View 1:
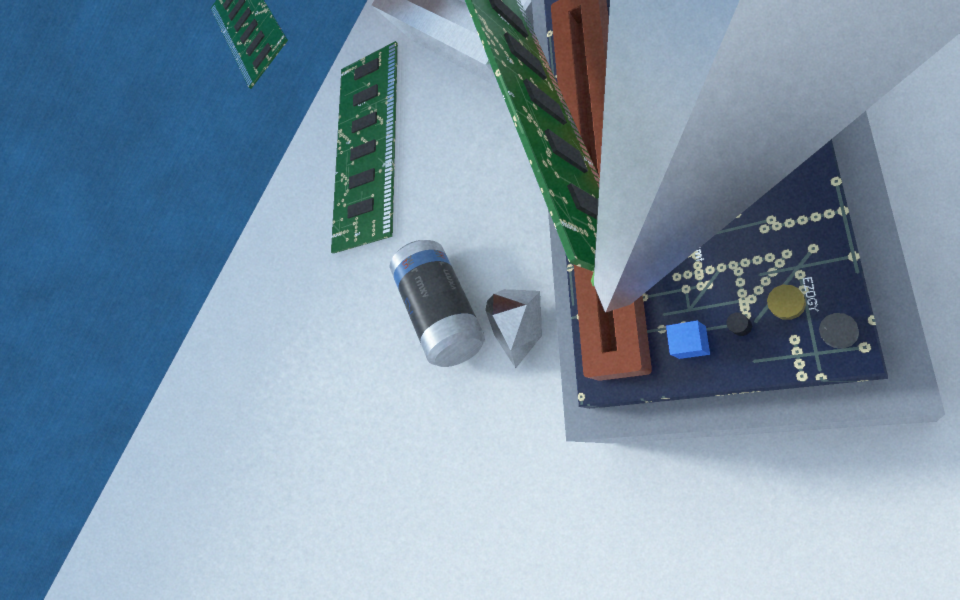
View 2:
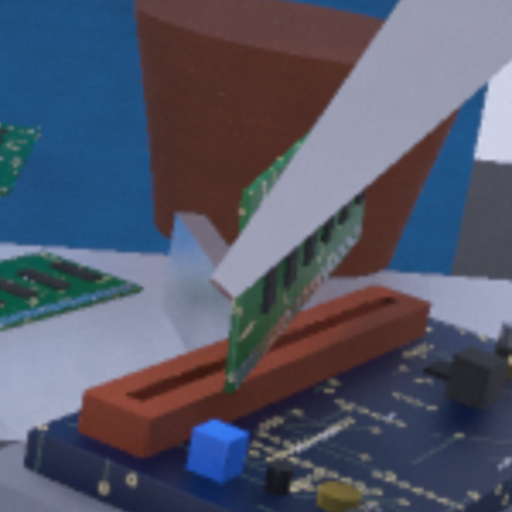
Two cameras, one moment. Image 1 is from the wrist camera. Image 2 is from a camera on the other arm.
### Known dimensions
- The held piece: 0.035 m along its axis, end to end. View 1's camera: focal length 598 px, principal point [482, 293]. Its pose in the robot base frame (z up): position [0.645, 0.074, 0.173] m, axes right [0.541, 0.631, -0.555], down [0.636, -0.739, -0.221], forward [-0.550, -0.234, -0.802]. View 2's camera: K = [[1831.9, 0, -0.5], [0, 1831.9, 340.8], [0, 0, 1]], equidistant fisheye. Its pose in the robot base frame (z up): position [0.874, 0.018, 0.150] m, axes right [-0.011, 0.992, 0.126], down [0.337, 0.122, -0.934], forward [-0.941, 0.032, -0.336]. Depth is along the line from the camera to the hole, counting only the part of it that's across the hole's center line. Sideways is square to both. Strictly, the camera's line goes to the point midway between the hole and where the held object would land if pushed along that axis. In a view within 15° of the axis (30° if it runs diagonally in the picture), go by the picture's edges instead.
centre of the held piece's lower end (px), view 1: [572, 123]
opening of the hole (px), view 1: [590, 164]
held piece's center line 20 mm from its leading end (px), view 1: [531, 92]
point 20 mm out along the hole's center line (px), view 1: [554, 129]
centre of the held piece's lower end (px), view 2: [300, 305]
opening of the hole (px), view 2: [278, 342]
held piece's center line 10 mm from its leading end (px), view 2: [305, 256]
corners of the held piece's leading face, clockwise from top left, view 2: [350, 239], [357, 240], [236, 389], [227, 387]
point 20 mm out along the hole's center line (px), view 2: [297, 239]
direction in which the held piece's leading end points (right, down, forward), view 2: [-0.04, 0.93, 0.38]
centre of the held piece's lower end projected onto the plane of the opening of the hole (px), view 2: [296, 328]
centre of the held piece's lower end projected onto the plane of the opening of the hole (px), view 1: [579, 131]
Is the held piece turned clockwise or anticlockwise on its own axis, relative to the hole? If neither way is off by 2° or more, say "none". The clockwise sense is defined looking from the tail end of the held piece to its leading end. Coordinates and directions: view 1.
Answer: anticlockwise
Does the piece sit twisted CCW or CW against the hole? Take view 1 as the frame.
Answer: It sits twisted 15° CCW.
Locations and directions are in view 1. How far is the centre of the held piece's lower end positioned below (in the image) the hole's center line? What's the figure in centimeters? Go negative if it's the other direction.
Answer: -0.4
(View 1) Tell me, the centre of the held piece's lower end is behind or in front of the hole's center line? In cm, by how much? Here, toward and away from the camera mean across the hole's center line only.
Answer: 1.0 cm behind
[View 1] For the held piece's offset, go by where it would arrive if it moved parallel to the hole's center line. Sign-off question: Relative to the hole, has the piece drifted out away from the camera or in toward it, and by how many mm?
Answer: Out away from the camera, 10 mm
